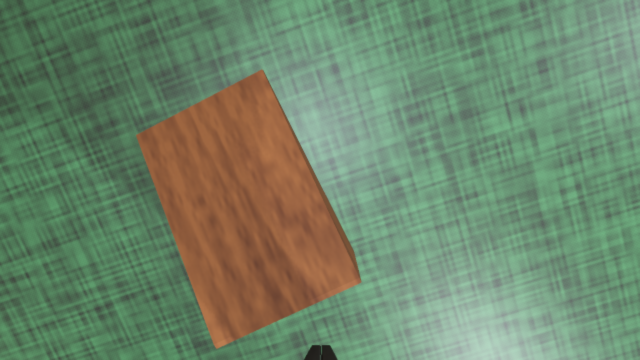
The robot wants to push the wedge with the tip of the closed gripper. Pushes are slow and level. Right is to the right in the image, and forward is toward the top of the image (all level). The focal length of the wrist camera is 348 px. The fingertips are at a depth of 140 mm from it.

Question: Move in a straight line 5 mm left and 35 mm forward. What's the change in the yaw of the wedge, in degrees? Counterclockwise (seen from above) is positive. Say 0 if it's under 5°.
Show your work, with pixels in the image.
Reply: The push goes from (320, 357) to (308, 275).
In the image, it goes mostly up.
The center of mass is at (257, 225). Projected to the push's height, it's at (252, 233).
The push's line passes right of the center of mass.
Pushing up, right of the center of mass, turns it counterclockwise.
Answer: 10

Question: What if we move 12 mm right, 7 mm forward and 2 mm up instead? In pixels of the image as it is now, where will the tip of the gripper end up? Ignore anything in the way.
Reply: (350, 343)

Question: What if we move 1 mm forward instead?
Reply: (320, 355)
